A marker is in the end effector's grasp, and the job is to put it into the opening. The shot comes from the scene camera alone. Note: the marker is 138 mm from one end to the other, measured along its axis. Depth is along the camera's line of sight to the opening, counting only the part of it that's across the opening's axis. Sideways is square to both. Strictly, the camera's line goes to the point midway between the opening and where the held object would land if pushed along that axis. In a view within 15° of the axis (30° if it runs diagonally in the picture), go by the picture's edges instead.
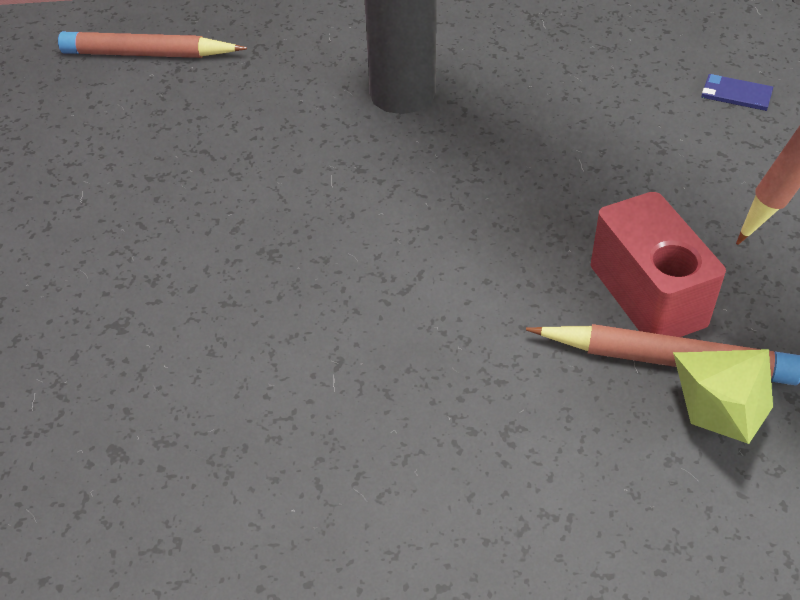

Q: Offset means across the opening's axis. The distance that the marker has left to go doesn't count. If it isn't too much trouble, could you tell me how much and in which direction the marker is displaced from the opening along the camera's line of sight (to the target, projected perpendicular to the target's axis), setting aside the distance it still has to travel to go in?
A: 5 mm toward the camera
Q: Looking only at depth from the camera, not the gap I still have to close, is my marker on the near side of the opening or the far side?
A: It's on the near side.
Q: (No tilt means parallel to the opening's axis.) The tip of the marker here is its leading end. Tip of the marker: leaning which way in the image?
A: Left
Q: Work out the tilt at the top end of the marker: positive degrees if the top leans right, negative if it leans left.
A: +14°
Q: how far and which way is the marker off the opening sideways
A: 26 mm right
